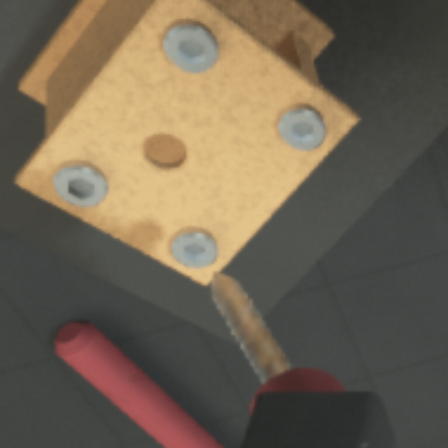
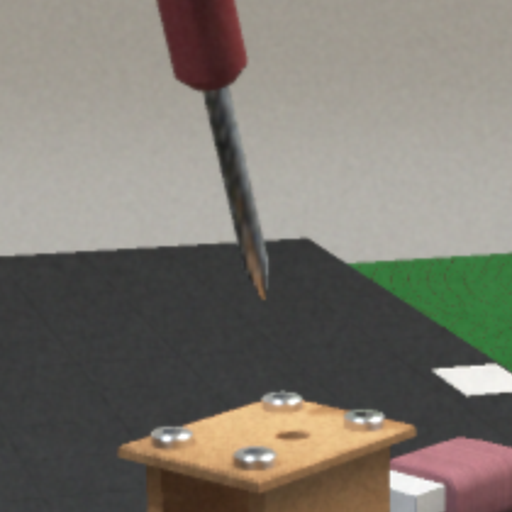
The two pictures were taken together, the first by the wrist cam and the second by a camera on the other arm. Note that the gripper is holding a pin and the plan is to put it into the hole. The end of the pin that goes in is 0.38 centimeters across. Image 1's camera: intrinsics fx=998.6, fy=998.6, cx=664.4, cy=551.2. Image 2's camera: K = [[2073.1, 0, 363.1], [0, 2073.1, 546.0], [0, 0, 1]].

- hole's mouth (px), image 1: (165, 153)
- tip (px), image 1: (215, 273)
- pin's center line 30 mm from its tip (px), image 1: (284, 385)
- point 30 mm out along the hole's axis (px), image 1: (180, 297)
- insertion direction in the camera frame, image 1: [-0.33, -0.78, 0.54]
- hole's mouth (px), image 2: (292, 434)
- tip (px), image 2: (263, 298)
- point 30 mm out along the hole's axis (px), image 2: (290, 233)
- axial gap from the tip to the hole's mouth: 19 mm
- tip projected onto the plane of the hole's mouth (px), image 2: (265, 425)
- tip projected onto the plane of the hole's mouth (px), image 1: (203, 185)

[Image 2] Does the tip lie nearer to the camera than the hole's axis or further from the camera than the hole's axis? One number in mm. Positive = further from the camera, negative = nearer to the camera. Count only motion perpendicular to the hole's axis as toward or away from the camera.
5

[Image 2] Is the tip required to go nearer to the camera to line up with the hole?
yes

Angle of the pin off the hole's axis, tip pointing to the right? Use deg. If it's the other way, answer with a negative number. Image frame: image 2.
10.9

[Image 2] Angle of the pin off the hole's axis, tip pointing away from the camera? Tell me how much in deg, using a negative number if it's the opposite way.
12.9

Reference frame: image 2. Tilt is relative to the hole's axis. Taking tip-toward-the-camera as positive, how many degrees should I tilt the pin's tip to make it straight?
12.9 degrees

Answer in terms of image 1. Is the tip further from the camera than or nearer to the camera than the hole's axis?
further

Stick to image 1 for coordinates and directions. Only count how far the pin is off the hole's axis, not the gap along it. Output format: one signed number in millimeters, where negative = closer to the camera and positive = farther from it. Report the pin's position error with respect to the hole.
5
